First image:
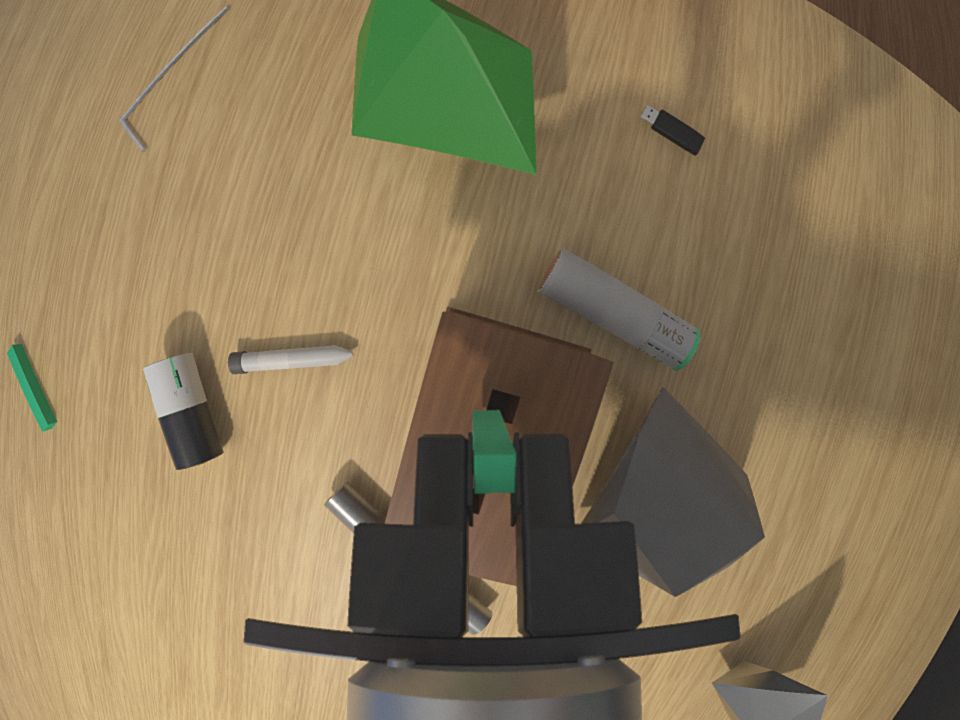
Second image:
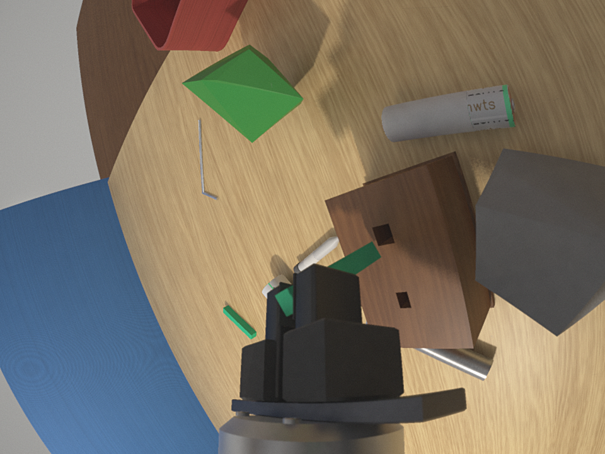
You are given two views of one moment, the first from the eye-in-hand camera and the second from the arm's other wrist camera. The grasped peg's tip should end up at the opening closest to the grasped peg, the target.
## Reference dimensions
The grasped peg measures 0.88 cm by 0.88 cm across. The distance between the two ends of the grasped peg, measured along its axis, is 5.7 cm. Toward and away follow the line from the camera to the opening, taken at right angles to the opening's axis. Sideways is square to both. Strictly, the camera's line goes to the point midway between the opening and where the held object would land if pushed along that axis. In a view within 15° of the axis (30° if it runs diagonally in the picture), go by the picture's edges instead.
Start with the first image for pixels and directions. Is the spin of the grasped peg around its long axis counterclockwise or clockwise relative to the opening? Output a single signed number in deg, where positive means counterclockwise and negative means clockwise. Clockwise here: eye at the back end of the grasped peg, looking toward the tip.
16.2

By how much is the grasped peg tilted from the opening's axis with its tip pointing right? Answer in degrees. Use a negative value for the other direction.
-1.1

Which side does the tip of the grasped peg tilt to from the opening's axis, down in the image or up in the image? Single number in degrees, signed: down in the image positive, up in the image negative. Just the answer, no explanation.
2.1

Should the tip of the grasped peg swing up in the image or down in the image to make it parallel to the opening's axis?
up

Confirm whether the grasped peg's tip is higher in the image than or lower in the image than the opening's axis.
lower

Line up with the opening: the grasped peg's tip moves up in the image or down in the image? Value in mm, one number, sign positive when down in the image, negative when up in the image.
-3.8
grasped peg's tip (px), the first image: (485, 423)
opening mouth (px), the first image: (502, 406)
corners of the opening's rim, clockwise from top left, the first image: (492, 388), (520, 396), (512, 424), (484, 416)
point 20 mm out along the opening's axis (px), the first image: (505, 419)
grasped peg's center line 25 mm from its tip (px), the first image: (489, 440)
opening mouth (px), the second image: (383, 235)
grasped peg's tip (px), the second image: (370, 252)
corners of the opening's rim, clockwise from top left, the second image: (371, 227), (388, 223), (395, 243), (378, 246)
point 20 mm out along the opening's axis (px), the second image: (362, 249)
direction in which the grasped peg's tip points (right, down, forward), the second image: [0.67, -0.25, 0.70]
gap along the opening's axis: 8.6 mm
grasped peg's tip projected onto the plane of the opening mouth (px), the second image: (379, 246)
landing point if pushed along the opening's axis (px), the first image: (485, 417)

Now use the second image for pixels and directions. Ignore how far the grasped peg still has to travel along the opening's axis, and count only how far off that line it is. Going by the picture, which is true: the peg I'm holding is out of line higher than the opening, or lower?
lower

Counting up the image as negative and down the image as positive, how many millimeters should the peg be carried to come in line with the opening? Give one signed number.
-3.5 mm
